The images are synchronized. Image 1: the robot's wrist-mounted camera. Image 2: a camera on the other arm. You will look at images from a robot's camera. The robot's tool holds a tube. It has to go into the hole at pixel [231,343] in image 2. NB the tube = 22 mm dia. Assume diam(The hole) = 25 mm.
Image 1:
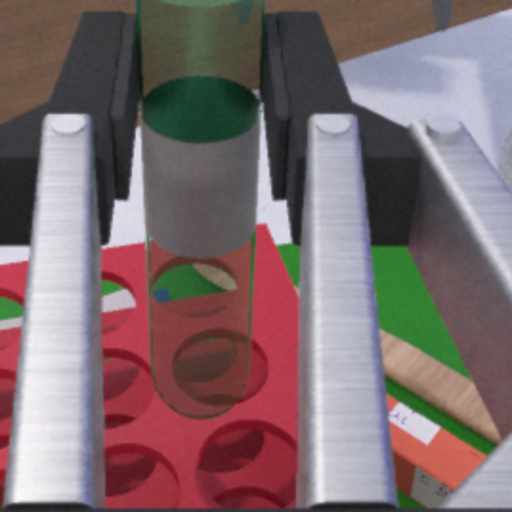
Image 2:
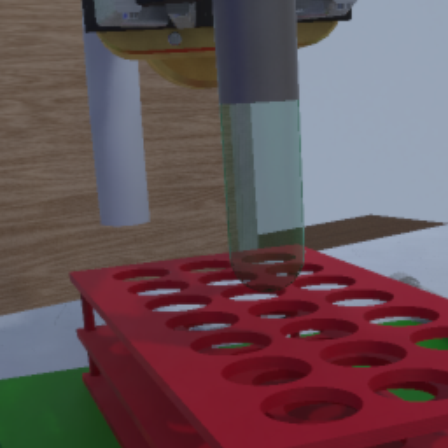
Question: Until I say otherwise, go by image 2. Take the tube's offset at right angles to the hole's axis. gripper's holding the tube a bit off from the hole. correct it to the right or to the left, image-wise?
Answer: to the left
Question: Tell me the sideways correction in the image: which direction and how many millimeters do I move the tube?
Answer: Left, 12.2 mm
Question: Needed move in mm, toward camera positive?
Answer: -3.9 mm
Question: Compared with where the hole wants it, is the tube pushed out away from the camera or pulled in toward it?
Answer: Pulled in
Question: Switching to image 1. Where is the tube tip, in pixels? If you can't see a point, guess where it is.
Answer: (200, 398)
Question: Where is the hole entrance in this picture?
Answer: (251, 465)
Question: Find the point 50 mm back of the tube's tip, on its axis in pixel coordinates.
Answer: (200, 231)
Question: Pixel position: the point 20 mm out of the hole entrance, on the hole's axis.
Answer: (254, 407)
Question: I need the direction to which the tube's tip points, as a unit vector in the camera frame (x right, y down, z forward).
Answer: [0.00, 0.86, 0.51]
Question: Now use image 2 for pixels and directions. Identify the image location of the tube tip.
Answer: (269, 290)
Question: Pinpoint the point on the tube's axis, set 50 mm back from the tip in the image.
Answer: (259, 113)
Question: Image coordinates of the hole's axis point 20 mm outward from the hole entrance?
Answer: (226, 278)
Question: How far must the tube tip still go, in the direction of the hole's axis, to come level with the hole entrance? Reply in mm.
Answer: 16.5 mm
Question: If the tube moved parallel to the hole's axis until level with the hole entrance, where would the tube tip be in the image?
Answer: (271, 344)
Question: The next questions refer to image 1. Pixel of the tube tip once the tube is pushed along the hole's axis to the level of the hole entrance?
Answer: (200, 445)
